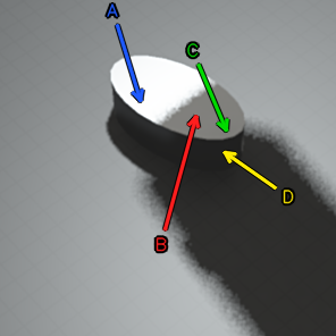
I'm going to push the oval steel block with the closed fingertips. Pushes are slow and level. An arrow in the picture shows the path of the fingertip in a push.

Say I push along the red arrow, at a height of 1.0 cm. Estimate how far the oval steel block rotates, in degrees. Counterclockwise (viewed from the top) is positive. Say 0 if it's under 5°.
51
